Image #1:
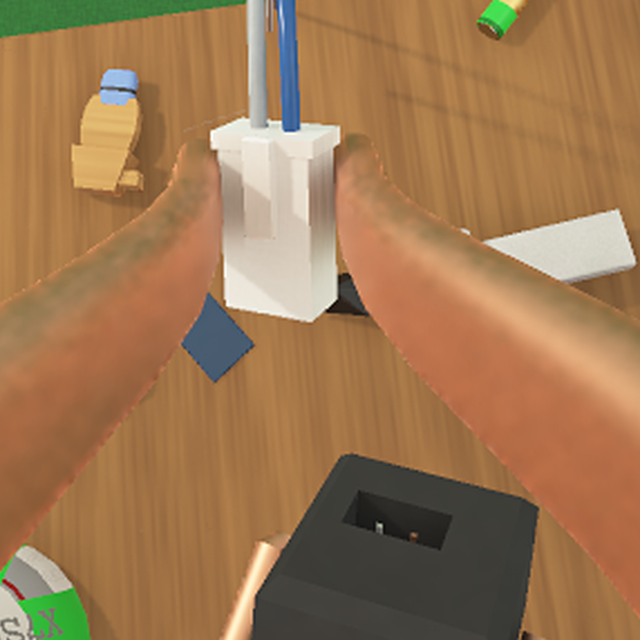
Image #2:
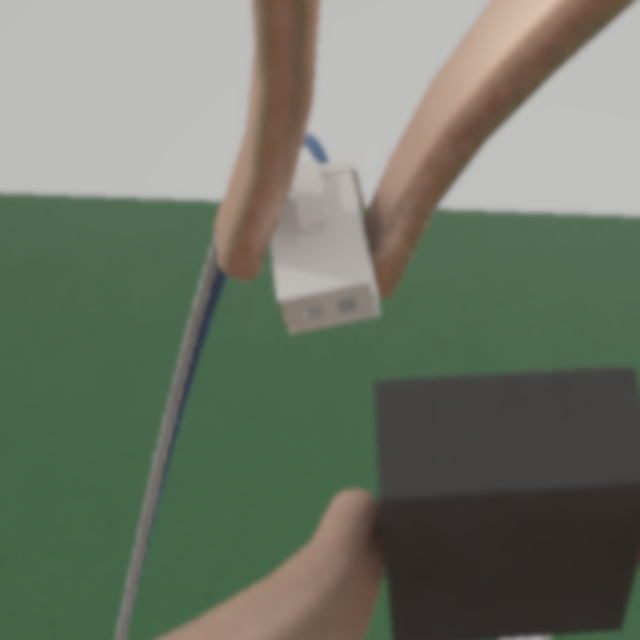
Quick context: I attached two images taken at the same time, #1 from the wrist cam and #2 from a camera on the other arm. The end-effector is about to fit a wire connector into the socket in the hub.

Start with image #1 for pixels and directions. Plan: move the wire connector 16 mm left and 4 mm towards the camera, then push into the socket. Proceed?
No. That move goes the wrong way. Tilt the wire connector's back end 5.9 degrees right, pivoting on its tip. Roll it 7.0 degrees counterclockwise, as seen from its back end. Move the wire connector 16 mm right and 4 mm towards the camera. Then push it straight in.
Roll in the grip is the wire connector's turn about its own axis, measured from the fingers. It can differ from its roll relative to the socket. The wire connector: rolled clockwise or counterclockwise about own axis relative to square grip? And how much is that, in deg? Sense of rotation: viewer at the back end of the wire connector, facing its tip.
28.6 degrees clockwise
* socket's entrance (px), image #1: [397, 518]
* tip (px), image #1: [281, 305]
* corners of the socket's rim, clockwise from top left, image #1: [358, 490], [453, 515], [440, 550], [340, 522]
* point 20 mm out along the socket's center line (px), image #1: [413, 363]
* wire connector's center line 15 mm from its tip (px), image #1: [277, 183]
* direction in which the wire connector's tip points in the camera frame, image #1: [0.03, 0.98, 0.21]
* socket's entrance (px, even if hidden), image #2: [480, 460]
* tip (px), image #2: [330, 309]
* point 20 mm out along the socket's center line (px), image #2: [466, 328]
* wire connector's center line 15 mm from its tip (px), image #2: [317, 222]
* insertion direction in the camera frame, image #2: [0.12, 0.81, -0.58]
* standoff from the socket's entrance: 24 mm
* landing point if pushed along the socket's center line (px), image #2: [333, 467]
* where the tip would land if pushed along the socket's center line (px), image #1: [268, 485]
